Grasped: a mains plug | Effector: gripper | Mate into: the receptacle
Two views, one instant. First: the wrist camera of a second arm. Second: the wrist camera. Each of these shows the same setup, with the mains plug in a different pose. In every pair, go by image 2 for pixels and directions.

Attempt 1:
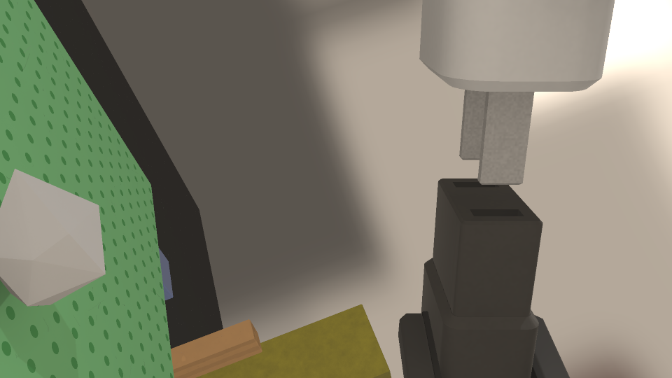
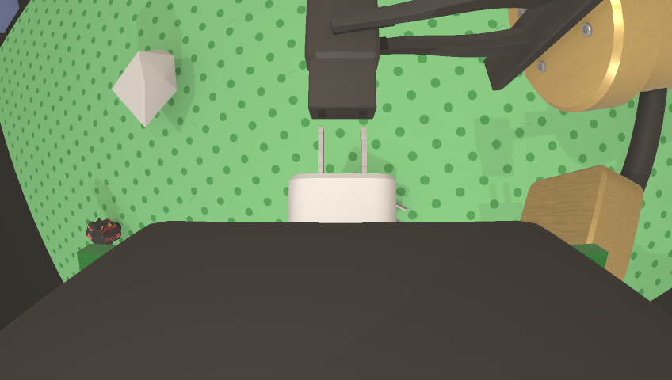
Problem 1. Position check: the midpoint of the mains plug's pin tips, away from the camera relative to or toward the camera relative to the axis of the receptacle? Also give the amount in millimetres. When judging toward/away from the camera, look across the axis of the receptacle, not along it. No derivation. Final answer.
0 mm

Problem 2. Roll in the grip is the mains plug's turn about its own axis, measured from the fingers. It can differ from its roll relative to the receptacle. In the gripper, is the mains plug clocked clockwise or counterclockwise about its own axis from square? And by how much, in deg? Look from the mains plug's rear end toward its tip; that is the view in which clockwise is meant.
0.0°

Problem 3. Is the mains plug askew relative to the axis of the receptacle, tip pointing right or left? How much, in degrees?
0.0°
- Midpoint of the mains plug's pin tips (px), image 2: (342,128)
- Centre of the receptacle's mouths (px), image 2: (342,113)
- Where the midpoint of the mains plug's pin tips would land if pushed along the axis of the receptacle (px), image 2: (342,113)

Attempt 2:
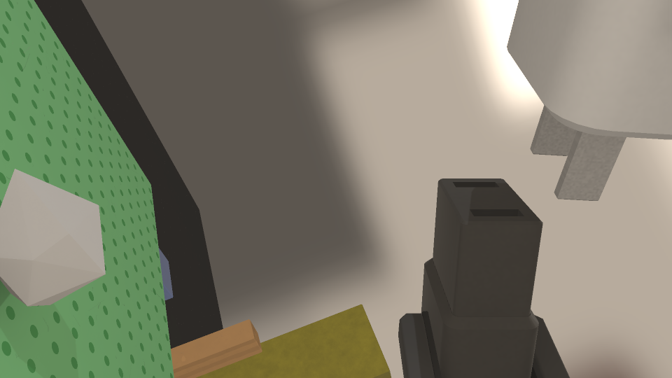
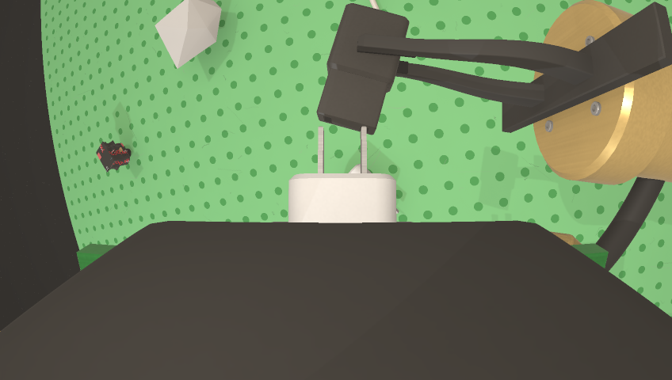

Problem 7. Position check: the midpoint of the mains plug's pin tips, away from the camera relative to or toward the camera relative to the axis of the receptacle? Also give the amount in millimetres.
Toward, 12 mm

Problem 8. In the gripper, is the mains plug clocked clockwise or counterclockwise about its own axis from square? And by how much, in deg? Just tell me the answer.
0.0°

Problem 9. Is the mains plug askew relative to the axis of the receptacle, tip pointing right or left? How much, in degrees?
Left, 15.5°
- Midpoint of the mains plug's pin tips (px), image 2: (342,128)
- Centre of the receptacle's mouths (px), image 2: (345,124)
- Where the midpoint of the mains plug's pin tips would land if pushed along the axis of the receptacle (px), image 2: (345,116)

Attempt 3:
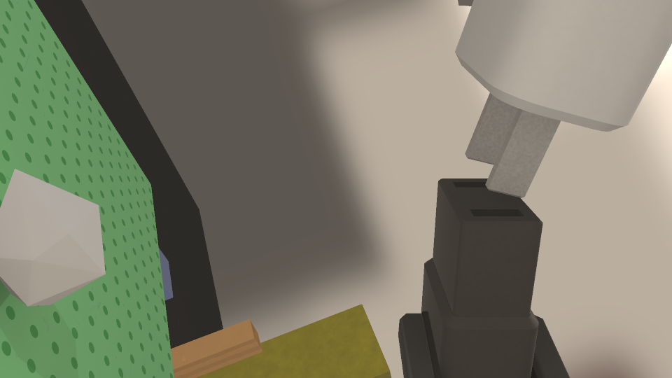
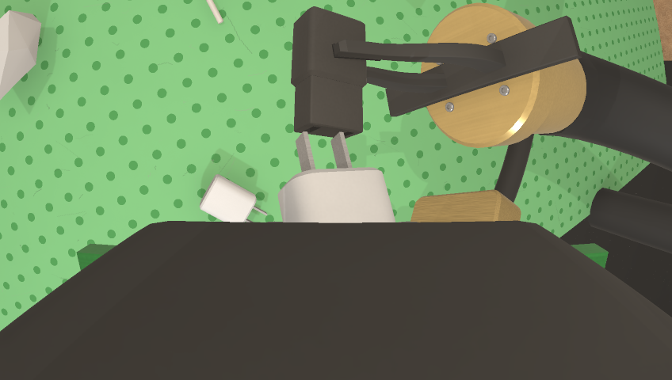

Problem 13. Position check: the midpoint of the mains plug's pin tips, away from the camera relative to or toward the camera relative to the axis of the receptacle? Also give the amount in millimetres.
Toward, 4 mm

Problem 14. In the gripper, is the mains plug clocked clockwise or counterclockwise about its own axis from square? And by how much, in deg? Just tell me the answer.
Clockwise, 28.4°

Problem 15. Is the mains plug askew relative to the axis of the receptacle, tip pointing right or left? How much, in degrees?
Left, 12.5°
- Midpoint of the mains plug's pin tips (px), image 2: (319,135)
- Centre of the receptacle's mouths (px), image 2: (328,132)
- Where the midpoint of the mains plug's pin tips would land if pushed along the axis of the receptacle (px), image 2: (319,128)

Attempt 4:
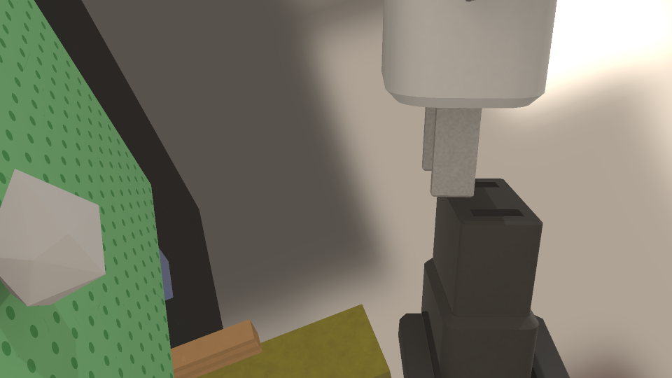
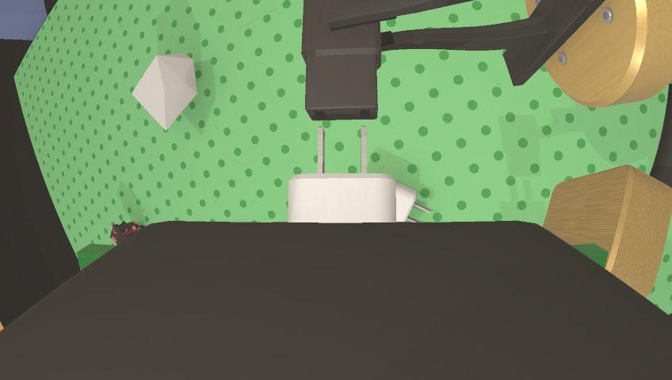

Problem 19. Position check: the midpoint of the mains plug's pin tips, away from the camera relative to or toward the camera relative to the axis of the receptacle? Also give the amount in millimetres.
Away, 7 mm

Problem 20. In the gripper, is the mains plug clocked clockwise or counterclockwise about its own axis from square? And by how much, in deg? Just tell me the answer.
Counterclockwise, 2.3°

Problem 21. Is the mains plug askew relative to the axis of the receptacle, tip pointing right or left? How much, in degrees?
0.0°
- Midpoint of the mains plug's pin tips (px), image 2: (342,128)
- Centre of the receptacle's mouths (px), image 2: (342,114)
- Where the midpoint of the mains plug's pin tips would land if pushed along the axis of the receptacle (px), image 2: (342,120)
